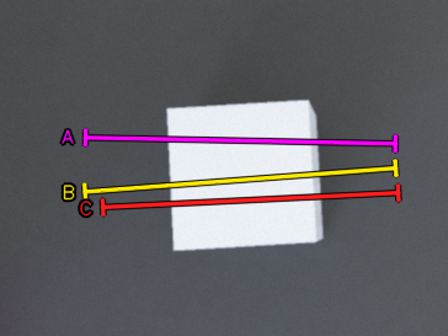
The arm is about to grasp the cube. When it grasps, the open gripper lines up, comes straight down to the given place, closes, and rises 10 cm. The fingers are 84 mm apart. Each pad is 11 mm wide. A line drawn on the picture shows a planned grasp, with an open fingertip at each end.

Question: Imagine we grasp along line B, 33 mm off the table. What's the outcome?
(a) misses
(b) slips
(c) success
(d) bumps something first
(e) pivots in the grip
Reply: c
